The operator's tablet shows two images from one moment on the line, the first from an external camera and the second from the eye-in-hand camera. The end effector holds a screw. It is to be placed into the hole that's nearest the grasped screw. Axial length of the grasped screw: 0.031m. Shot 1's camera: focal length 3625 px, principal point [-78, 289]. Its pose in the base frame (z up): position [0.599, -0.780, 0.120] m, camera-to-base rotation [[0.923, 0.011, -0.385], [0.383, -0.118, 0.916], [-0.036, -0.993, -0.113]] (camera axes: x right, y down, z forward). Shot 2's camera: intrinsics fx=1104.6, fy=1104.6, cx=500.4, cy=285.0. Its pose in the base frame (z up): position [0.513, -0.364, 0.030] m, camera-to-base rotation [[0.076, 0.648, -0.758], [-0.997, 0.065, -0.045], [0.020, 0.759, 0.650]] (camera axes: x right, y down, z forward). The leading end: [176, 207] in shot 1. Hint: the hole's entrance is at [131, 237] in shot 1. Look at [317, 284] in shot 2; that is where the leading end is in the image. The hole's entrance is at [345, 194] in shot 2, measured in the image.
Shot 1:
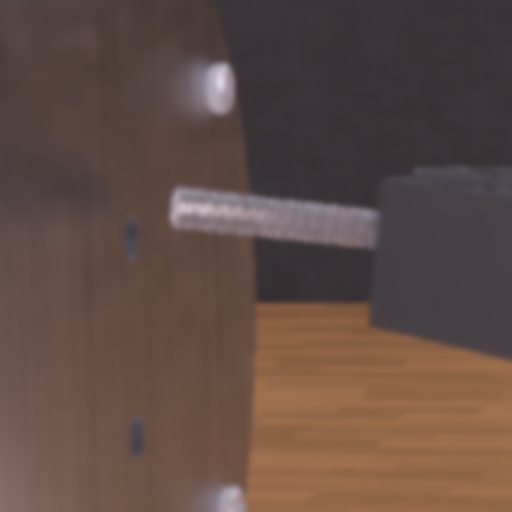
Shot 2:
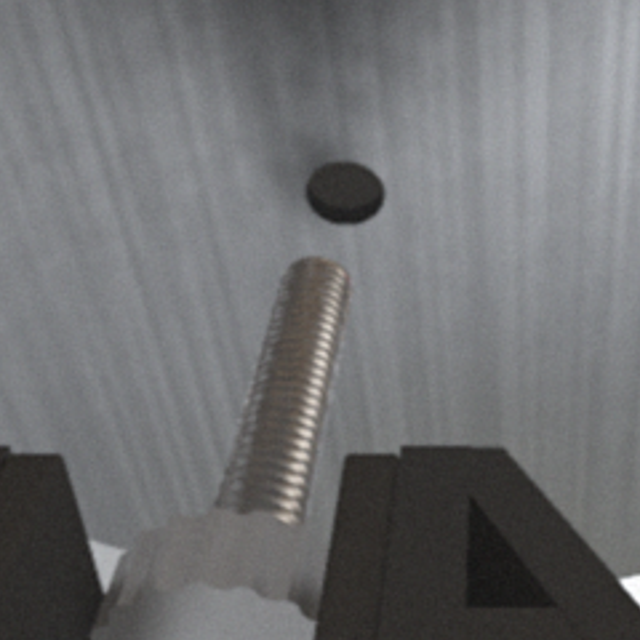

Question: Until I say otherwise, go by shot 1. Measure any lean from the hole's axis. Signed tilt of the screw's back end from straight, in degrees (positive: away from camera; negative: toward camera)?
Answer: +5°

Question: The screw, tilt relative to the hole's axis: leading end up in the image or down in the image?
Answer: up

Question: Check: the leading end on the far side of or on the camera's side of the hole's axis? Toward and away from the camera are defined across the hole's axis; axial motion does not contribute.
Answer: far side

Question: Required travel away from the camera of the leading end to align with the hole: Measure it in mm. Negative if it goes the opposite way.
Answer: -1.8

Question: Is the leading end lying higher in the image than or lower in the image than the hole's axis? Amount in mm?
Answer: 3.8 mm higher

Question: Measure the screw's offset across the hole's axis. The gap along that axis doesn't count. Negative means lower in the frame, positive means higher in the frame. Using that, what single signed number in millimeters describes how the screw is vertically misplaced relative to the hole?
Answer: +3.8 mm
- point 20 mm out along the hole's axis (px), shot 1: [286, 238]
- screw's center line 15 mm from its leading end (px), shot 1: [294, 220]
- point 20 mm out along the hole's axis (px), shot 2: [334, 402]
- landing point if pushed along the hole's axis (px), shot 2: [321, 236]
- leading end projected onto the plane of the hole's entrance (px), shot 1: [136, 207]

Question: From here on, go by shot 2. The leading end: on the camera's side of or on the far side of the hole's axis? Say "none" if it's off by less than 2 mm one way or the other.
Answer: far side
